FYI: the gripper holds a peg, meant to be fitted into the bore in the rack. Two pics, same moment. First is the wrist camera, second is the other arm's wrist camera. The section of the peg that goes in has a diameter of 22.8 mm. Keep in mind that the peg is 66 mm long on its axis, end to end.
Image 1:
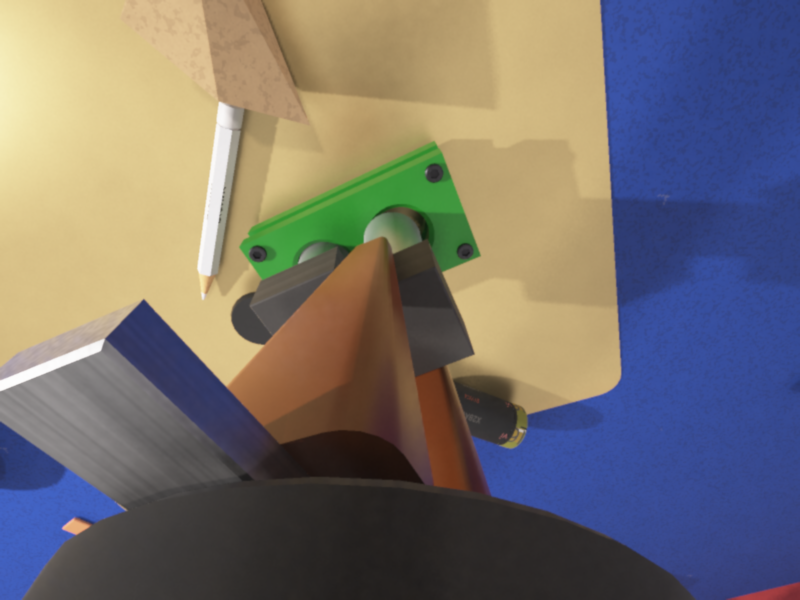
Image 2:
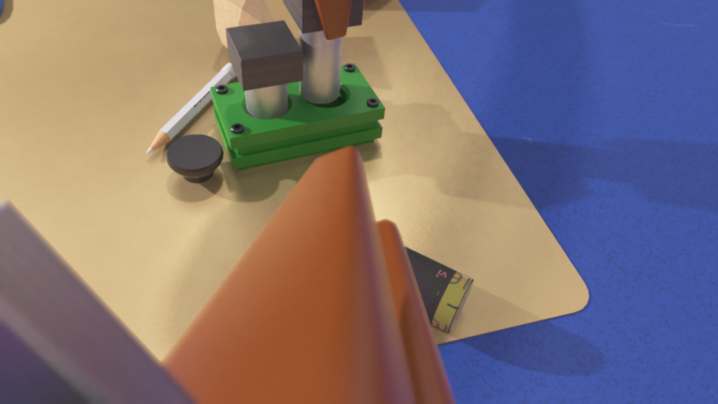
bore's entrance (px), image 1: (400, 236)
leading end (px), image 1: (392, 239)
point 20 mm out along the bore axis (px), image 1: (404, 258)
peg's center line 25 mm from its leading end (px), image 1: (395, 267)
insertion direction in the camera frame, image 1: [-0.06, -0.52, 0.85]
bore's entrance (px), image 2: (325, 93)
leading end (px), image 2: (319, 91)
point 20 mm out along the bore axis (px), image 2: (327, 62)
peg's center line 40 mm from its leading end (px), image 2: (321, 28)
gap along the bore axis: 1.0 mm
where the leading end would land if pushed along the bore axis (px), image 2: (319, 93)
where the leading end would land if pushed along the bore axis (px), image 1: (392, 238)
